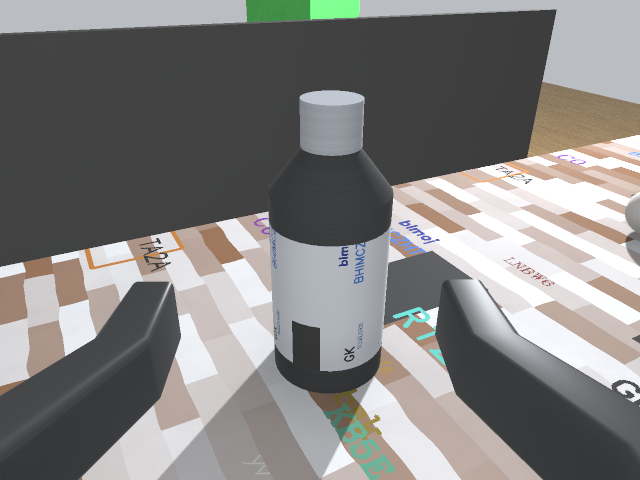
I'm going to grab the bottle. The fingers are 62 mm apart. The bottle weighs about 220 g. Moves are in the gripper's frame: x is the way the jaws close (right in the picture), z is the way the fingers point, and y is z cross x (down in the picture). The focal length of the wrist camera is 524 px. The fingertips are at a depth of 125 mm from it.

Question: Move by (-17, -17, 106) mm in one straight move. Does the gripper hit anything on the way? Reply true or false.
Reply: false

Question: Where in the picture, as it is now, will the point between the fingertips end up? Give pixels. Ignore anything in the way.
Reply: (266, 119)

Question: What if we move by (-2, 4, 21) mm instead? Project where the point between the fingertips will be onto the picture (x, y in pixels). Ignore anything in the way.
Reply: (302, 277)

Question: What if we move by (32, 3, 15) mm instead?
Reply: (427, 286)

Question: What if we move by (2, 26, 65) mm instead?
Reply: (313, 265)
